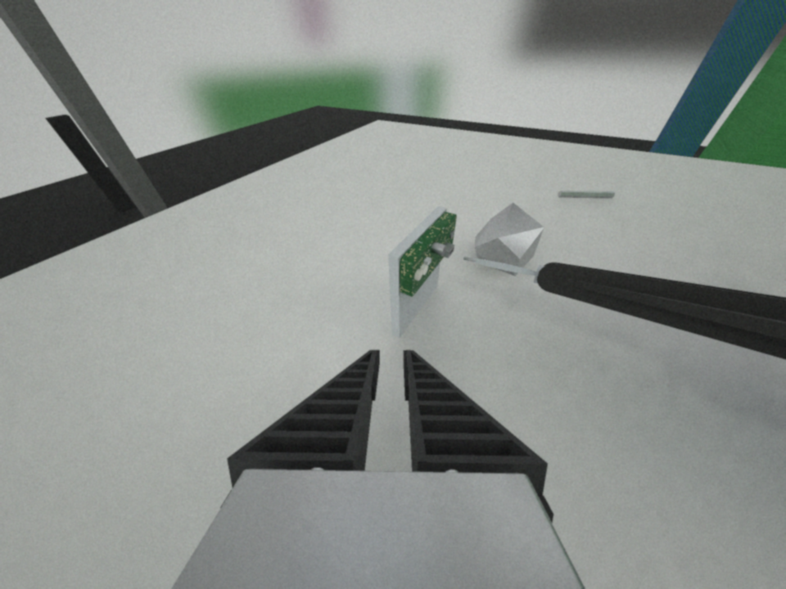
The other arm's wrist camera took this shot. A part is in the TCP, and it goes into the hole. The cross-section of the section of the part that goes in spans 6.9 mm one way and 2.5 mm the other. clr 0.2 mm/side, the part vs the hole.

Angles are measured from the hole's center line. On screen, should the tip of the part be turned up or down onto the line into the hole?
up
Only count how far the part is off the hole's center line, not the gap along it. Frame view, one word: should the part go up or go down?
up
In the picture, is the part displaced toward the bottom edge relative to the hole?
Yes
